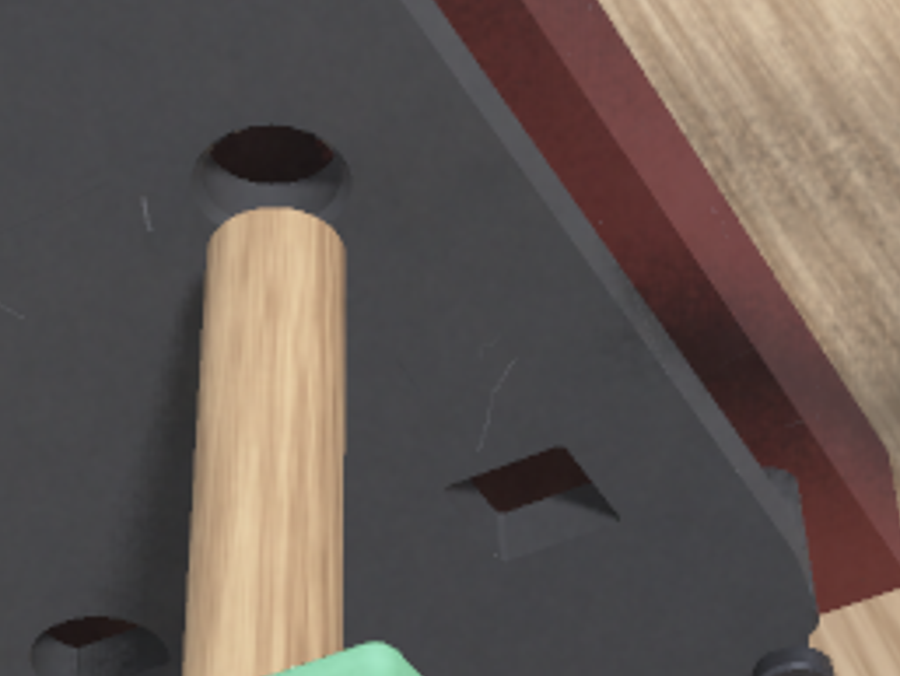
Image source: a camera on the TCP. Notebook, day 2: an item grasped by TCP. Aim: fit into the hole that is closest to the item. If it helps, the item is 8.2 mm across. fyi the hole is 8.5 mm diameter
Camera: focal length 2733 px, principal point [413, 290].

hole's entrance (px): [271, 183]
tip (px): [276, 257]
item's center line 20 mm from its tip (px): [267, 522]
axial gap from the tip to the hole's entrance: 0.0056 m
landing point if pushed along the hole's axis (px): [277, 191]
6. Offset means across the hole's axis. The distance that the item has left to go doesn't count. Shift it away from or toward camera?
Toward
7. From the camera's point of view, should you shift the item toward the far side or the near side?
The near side
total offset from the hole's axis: 0.0007 m
